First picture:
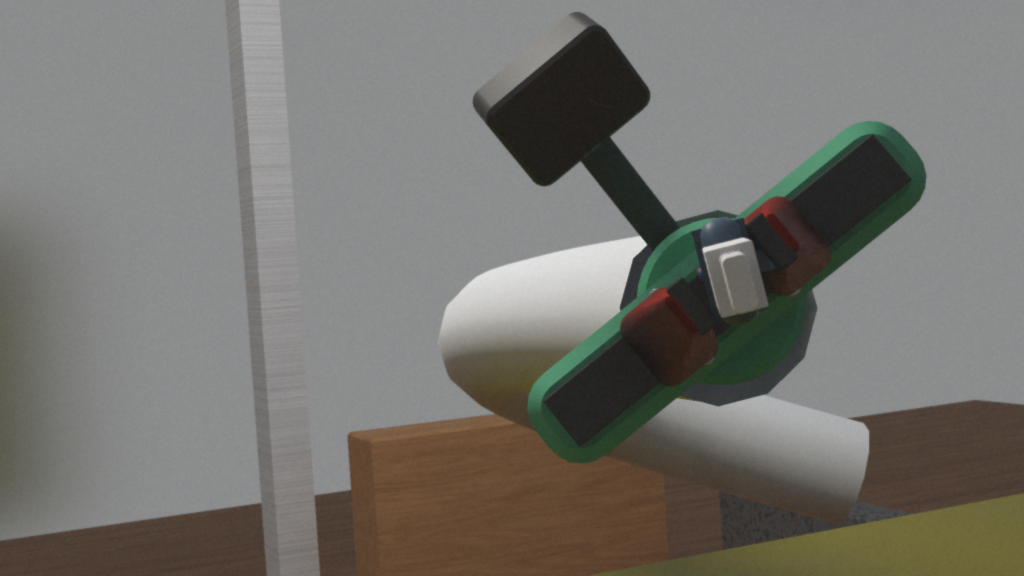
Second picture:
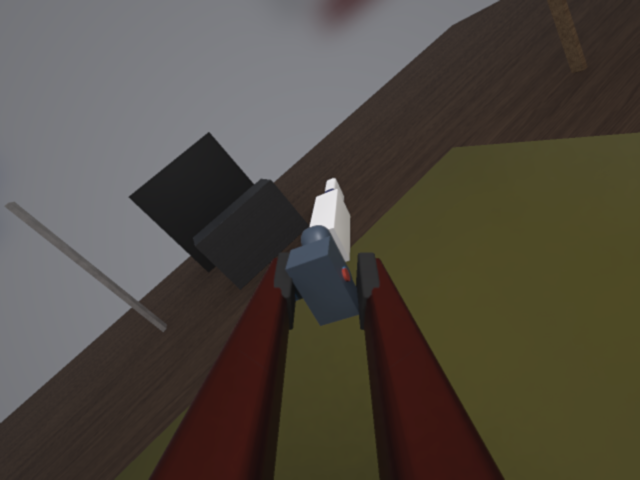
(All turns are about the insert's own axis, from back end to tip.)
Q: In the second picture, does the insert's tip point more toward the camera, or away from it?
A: Away

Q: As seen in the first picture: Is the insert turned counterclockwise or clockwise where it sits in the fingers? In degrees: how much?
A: 24.8 degrees clockwise
